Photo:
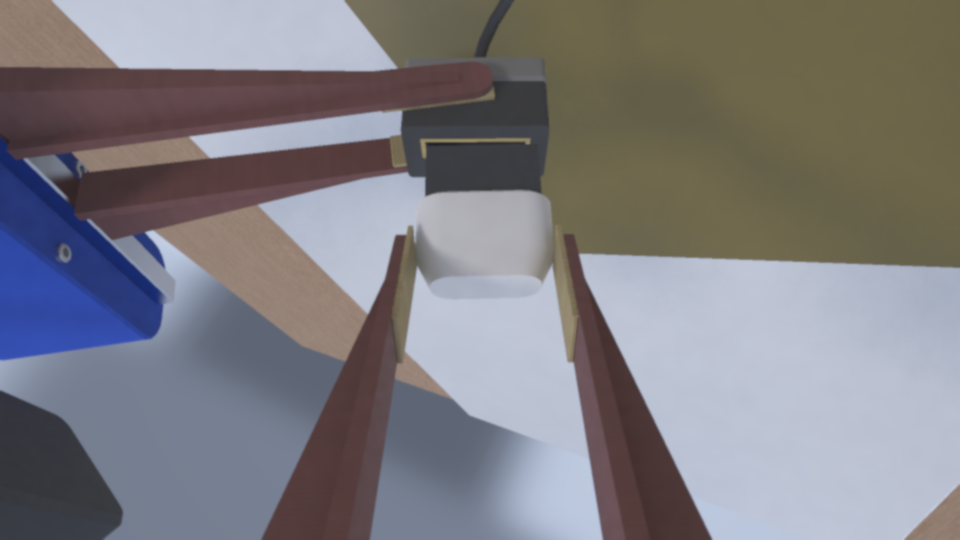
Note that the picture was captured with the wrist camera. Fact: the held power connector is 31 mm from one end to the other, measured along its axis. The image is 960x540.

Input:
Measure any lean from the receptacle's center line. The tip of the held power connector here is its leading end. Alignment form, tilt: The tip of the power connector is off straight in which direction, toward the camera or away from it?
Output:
The tip is off straight by 2° toward the camera.
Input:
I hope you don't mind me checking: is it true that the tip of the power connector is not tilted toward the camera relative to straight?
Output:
No
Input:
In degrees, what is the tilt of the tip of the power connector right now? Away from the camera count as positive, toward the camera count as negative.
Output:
-2°
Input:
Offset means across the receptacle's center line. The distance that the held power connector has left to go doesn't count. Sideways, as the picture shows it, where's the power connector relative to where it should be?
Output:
Too far right
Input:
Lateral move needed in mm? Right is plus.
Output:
-1.5 mm
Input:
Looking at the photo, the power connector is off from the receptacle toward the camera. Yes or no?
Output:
Yes
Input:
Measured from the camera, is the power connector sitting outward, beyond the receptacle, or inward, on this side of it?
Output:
Inward
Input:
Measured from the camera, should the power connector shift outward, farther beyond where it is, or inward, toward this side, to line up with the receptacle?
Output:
Outward
